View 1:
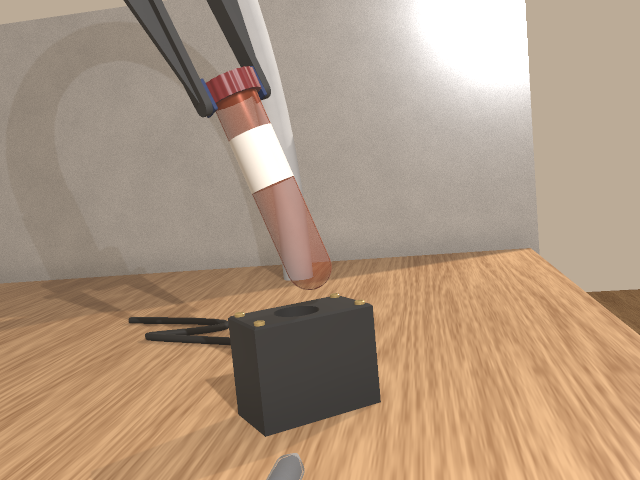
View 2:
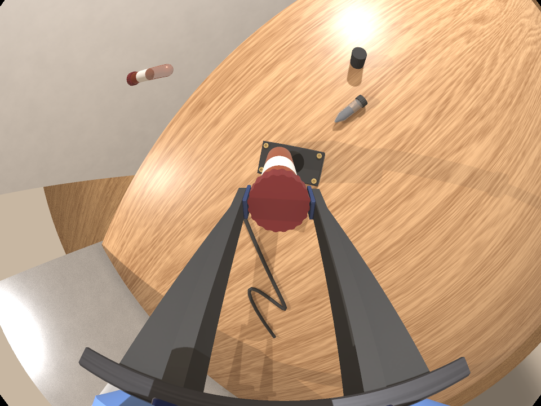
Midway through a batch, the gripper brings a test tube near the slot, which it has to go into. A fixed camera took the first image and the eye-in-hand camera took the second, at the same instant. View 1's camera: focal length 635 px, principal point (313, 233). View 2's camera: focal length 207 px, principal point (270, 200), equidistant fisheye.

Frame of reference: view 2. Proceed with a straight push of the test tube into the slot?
No. Tilt the test tube's back end 12° to the left and 13° toward the top of the picture, pivoting on its leading end. Shift the test tube 13.1 mm to the right and 6.0 mm toward the bottom of the picture. Then guide it straight in.
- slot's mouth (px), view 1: (296, 311)
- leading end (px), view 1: (318, 287)
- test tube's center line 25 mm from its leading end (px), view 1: (300, 248)
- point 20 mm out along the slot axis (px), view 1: (293, 277)
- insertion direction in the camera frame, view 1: [0.09, 0.99, 0.10]
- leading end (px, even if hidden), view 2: (279, 156)
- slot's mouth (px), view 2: (292, 162)
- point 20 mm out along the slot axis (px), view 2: (289, 161)
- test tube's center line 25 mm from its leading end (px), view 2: (279, 161)
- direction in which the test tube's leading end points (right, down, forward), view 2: [0.04, -0.39, 0.92]
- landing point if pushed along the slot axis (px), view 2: (281, 157)
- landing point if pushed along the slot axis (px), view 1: (319, 307)
